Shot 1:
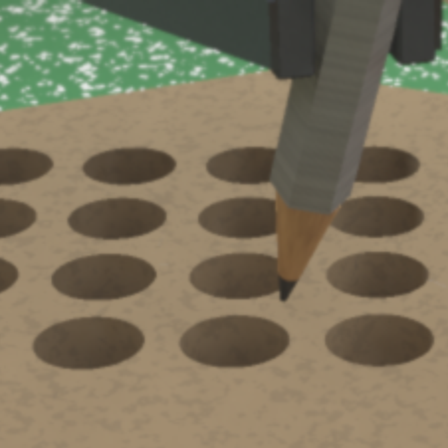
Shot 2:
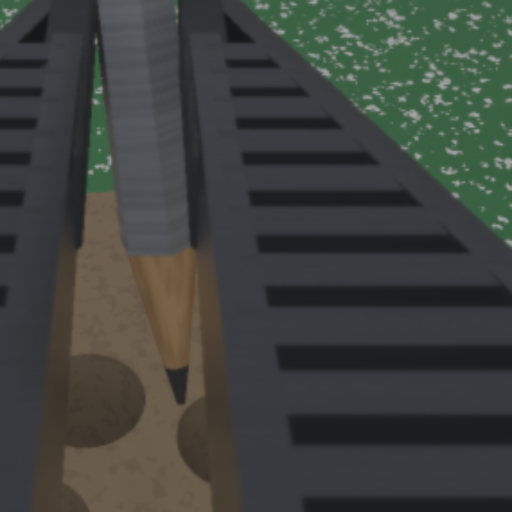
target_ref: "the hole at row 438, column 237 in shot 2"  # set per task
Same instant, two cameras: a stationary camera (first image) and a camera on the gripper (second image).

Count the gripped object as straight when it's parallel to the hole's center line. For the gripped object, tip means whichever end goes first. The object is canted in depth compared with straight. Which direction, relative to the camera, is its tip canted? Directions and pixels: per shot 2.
Toward the camera

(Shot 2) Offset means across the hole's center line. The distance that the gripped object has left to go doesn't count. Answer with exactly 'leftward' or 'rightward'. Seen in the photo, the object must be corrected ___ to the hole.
rightward

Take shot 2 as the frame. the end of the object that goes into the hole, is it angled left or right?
right
